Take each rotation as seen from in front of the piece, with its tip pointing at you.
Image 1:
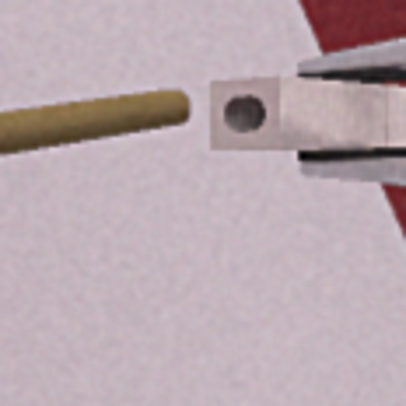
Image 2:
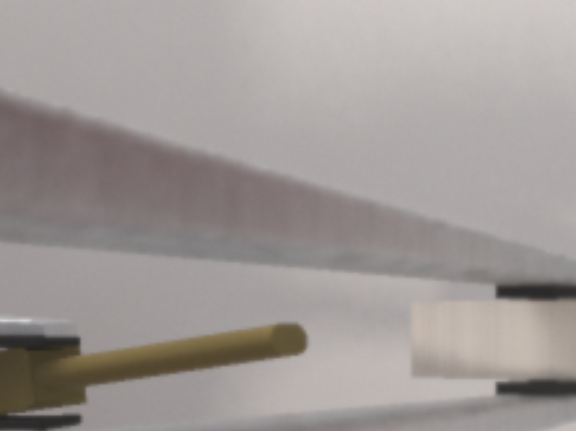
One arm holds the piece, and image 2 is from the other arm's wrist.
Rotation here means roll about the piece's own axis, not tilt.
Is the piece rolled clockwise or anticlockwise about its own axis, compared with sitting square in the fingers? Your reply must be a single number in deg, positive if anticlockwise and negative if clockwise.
0
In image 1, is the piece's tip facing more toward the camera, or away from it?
Away
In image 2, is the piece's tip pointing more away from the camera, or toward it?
Toward
